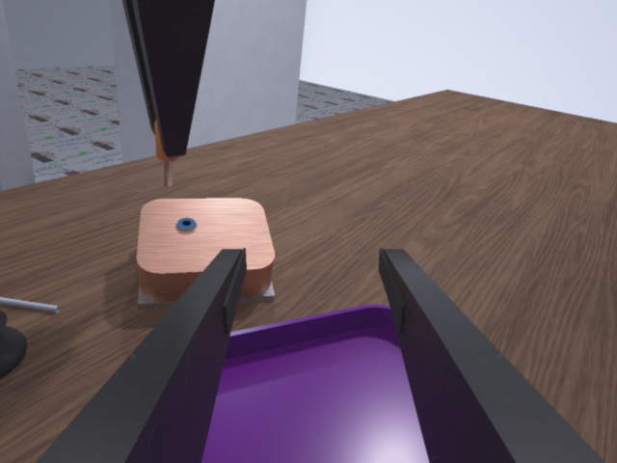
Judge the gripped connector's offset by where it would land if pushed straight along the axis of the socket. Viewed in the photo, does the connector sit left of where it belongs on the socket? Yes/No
Yes
